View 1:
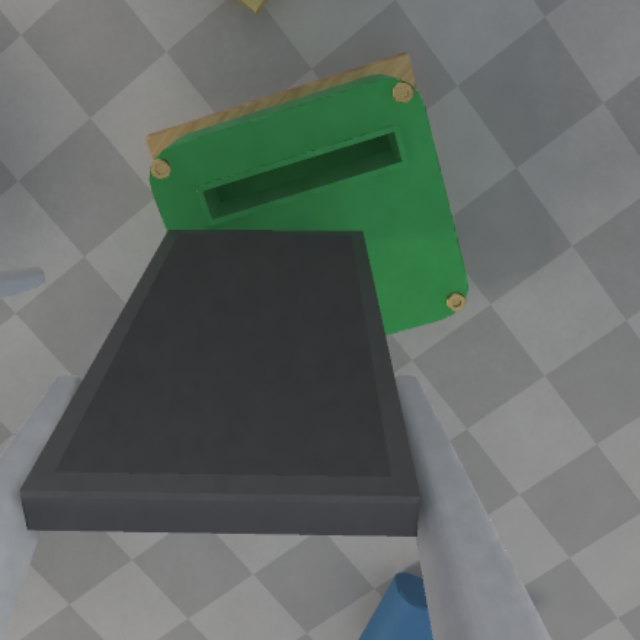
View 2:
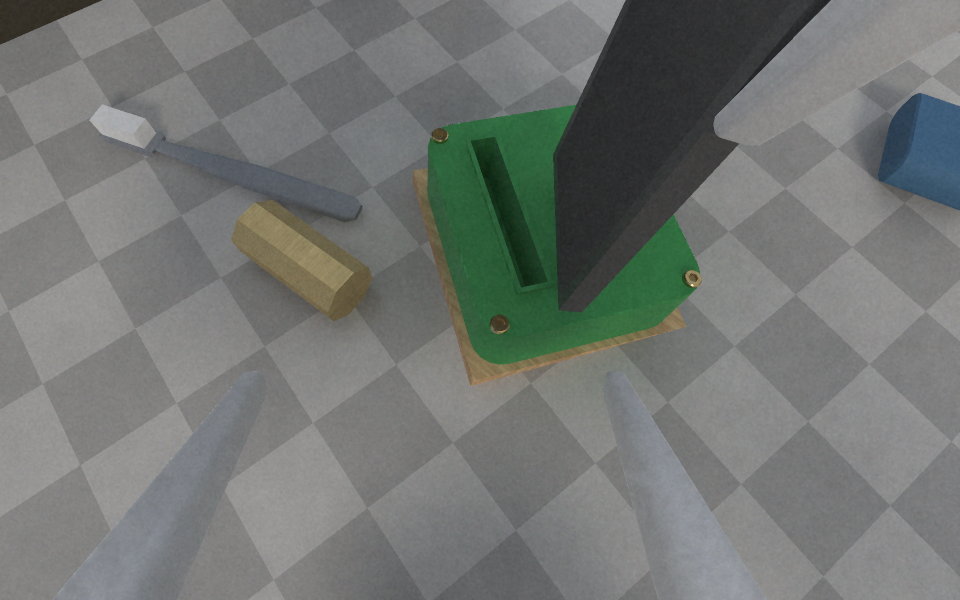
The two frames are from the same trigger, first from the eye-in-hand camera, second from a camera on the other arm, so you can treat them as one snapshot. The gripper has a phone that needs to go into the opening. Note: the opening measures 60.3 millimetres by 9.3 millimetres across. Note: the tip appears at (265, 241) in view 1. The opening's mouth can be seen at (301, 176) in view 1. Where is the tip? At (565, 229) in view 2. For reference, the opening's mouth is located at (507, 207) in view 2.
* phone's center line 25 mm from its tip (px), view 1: (260, 272)
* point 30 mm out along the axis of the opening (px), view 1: (302, 197)
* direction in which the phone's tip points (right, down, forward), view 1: [0.02, -0.38, 0.92]
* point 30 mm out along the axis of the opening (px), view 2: (521, 150)
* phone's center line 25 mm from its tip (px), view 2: (592, 186)
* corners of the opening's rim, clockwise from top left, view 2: (470, 140), (495, 136), (548, 281), (521, 287)
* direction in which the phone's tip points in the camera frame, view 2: [-0.17, 0.39, 0.90]
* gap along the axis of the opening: 5.6 mm
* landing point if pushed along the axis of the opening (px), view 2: (561, 238)
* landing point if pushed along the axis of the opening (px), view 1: (266, 236)
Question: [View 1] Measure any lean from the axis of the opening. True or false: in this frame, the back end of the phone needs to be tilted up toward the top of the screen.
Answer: True
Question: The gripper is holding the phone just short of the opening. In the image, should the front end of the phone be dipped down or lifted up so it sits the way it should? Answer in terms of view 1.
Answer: down
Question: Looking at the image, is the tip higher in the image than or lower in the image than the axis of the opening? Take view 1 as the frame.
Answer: lower
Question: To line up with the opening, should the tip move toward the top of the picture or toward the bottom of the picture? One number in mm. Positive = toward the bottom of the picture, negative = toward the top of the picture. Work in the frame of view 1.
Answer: -18.7
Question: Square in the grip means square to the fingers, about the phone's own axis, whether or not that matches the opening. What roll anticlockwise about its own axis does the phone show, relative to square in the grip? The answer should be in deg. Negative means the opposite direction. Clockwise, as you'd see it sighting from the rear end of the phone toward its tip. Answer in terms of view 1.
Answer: 0
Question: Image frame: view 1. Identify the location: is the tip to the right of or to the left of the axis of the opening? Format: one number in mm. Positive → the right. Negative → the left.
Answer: -10.8
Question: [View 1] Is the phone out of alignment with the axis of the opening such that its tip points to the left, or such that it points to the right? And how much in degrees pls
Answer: 1° right
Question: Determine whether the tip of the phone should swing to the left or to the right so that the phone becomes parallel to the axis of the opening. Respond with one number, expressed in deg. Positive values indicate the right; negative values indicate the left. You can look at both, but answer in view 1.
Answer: -1
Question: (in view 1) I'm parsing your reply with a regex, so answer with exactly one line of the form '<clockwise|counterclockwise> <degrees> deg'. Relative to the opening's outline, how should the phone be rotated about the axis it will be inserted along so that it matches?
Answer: counterclockwise 17 deg
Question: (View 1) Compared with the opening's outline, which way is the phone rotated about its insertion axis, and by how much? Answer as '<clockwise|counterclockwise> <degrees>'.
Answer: clockwise 17
